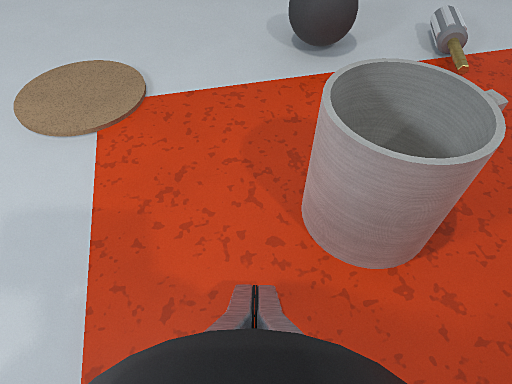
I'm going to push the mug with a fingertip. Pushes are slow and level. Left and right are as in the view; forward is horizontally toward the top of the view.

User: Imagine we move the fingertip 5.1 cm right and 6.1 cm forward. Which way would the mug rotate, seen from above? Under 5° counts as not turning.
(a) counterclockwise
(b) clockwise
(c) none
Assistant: b

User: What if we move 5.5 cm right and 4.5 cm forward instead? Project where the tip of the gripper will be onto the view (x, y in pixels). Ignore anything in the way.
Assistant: (351, 220)
